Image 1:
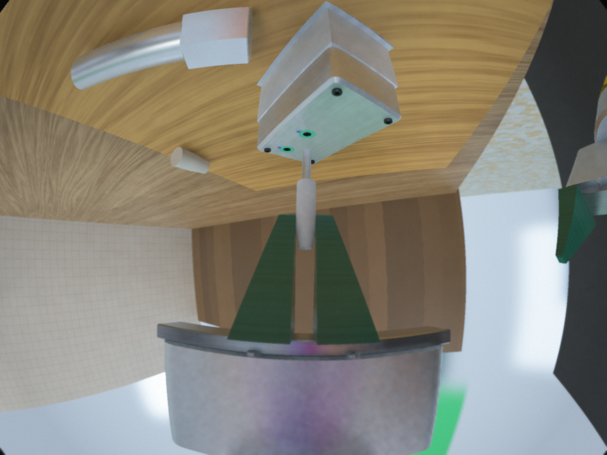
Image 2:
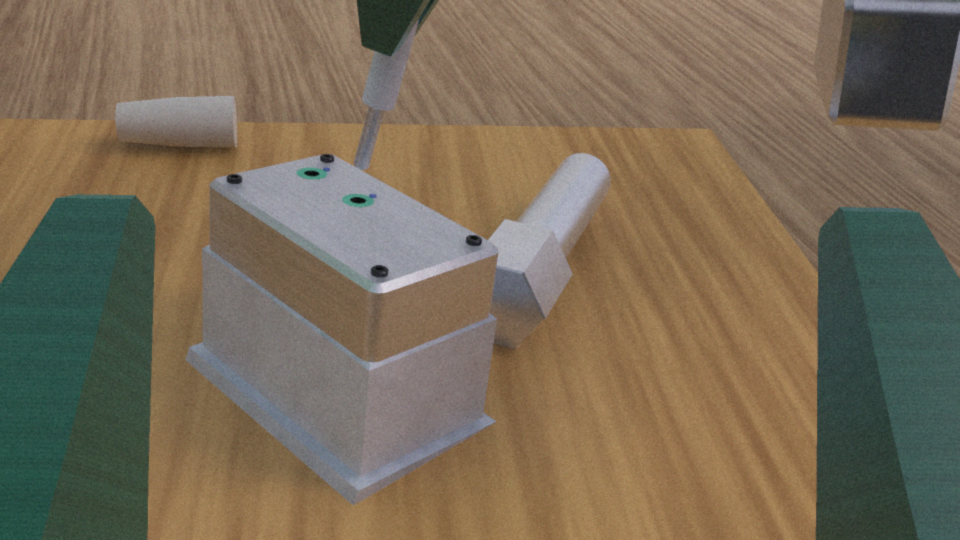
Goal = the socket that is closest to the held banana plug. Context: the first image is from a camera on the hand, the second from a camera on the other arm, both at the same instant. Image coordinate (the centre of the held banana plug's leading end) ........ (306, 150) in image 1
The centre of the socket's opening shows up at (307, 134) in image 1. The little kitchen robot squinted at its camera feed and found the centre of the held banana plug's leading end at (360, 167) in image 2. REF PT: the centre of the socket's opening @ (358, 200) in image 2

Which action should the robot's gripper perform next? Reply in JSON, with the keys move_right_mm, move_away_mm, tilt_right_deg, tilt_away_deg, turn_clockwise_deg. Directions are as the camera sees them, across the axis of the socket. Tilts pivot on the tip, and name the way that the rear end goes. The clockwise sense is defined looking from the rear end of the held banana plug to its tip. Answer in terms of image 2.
{"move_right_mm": 0.0, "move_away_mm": -0.1, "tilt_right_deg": -10, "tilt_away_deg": 3, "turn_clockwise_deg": 0}
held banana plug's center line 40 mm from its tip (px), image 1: (305, 230)
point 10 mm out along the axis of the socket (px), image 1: (307, 152)
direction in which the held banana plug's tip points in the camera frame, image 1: [0.02, -0.95, 0.31]
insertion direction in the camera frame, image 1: [0.01, -0.99, 0.13]
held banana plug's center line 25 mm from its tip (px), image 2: (385, 77)
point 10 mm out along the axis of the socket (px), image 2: (360, 164)
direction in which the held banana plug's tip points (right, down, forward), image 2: [-0.30, 0.83, 0.47]
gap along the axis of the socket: 0.9 cm
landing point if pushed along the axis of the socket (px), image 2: (358, 200)
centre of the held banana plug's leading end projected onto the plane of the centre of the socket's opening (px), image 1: (307, 134)
